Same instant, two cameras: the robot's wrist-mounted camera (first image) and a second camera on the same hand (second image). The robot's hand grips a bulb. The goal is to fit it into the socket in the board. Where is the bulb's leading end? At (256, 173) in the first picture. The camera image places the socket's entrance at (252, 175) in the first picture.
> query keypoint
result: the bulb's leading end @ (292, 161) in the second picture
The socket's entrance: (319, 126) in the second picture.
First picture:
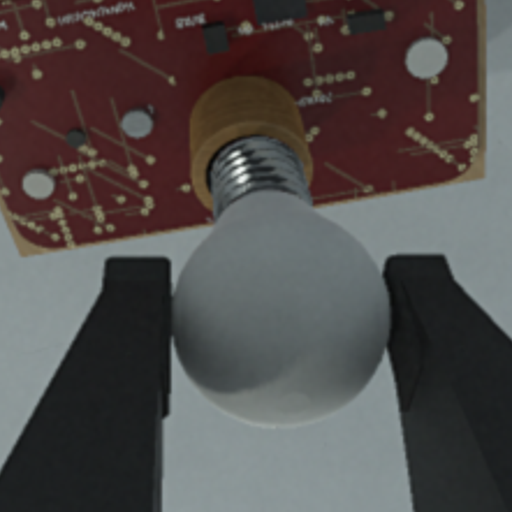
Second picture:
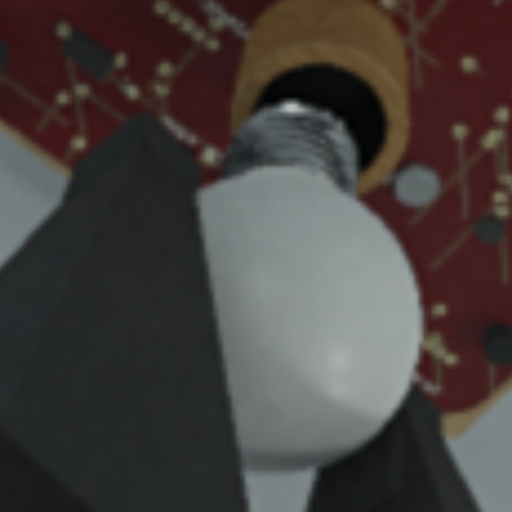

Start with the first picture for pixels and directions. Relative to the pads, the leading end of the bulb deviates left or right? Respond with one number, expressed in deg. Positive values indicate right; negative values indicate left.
-1.2

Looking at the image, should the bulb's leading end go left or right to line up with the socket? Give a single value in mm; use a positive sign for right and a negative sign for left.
-1

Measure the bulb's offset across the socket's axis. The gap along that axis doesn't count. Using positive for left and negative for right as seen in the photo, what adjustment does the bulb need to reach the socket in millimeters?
+1 mm
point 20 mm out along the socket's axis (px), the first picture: (264, 260)
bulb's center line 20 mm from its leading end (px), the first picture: (271, 262)
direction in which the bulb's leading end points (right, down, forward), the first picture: [-0.02, -0.58, 0.81]
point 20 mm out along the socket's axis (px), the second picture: (310, 223)
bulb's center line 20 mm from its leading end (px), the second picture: (279, 262)
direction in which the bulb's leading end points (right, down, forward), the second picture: [0.01, -0.42, 0.91]
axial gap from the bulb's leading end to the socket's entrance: 4 mm
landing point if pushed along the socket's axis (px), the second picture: (294, 142)
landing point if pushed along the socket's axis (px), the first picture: (254, 157)
